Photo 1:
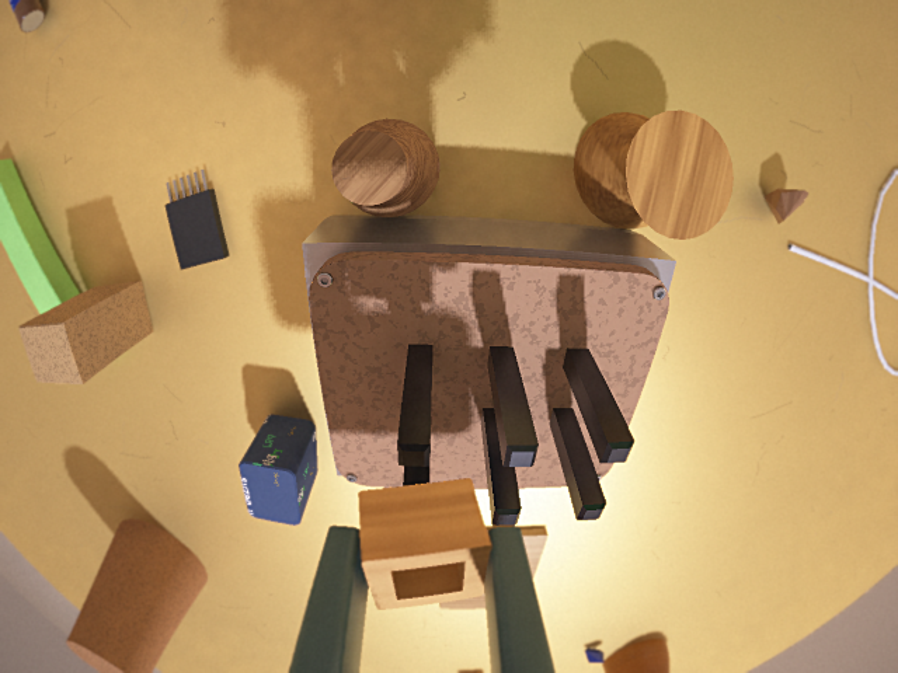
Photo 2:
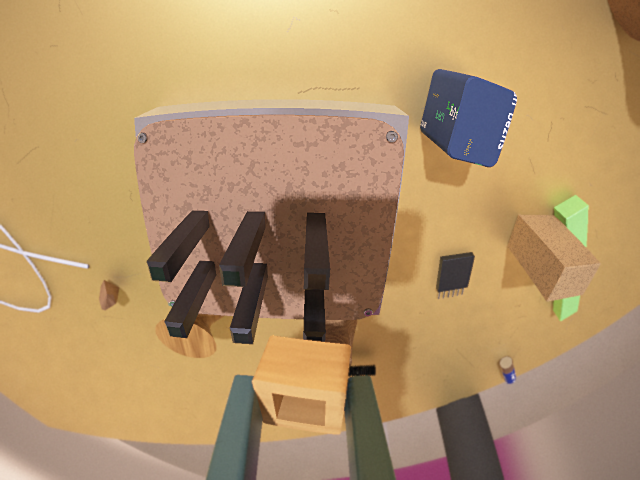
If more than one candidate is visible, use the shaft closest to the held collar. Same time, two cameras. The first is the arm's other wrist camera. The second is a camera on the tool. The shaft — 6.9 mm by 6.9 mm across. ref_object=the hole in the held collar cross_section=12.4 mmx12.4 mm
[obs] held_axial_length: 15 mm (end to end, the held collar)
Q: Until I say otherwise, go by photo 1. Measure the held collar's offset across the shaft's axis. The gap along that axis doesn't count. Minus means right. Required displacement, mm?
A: 1.4 mm
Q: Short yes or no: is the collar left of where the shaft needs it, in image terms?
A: No
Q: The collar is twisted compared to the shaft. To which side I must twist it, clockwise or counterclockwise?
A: Clockwise
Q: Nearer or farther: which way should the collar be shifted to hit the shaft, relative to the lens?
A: Nearer
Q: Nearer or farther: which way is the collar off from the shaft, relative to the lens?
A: Farther
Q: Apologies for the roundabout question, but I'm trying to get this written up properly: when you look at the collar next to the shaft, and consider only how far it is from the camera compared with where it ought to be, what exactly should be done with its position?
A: Move it closer to the camera
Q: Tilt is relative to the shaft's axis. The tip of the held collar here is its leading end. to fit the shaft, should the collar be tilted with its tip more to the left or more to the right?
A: right
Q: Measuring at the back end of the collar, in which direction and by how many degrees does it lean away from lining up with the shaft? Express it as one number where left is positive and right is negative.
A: -10°
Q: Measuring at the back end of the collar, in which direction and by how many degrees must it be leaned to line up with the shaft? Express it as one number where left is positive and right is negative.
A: +10°
